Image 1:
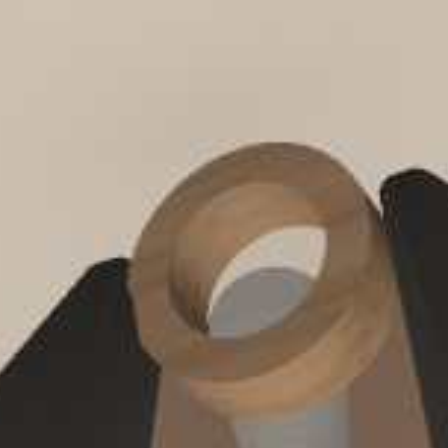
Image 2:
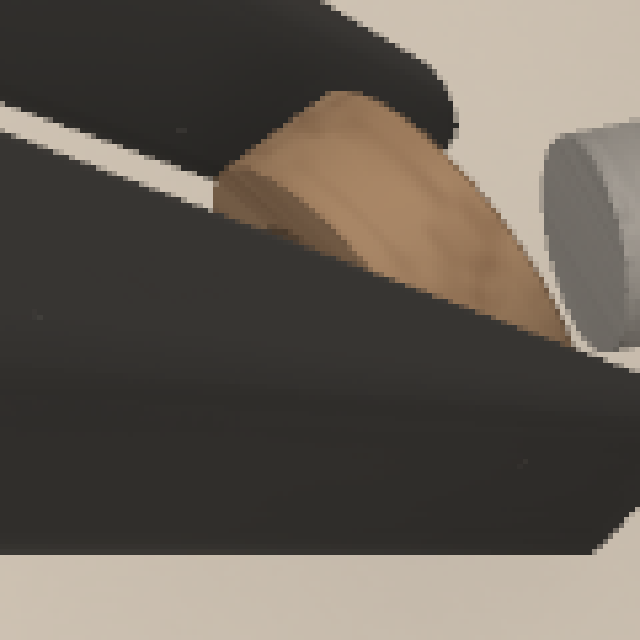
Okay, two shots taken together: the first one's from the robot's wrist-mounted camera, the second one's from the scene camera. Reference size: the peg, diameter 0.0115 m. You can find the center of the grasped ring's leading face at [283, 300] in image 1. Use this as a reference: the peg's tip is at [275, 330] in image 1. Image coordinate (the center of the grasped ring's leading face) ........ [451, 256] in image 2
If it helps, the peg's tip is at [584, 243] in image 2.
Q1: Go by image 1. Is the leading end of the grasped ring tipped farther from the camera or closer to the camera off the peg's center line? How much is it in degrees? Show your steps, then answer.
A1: Leading end at [283, 300]
10 mm back along its center line: [229, 241]
If it were straight, that would be at [276, 257]
The difference has a component of 27.8 px farther from the camera
At about 12.33 px/mm, that's 27.8 / 12.33 = 2.3 mm
Its back end leans asin(2.3 / 10) = 13° that way, so its leading end points closer to the camera
So: closer, 13°
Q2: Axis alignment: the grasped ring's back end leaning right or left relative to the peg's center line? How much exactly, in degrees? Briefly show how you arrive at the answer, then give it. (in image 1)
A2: Leading end at [283, 300]
10 mm back along its center line: [229, 241]
If it were straight, that would be at [276, 257]
The difference has a component of 43.9 px left
At about 13.12 px/mm, that's 43.9 / 13.12 = 3.3 mm
Its back end leans asin(3.3 / 10) = 19° that way, so its leading end points right
So: left, 19°
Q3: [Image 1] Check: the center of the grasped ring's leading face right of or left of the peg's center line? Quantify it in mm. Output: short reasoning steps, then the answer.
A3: Leading end at [283, 300], peg at [275, 330]
Gap along the axis ≈ 7.0 mm
Pushed straight on, it lands at [287, 327]
Its miss has a component of 12.8 px right
Scale that way ≈ 11.8 px/mm
Offset = 12.8 / 11.8 = 1.1 mm
So: right, 1.1 mm
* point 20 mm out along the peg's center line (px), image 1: [260, 247]
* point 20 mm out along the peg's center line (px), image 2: [220, 320]
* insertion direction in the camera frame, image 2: [0.92, -0.20, 0.33]
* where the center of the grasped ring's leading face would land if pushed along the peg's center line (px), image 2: [576, 230]
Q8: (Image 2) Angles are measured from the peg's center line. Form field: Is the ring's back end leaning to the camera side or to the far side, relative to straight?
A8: The back end leans 2° to the camera side.
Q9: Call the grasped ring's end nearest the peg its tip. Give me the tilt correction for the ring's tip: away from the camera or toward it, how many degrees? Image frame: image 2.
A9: Toward the camera, 2°
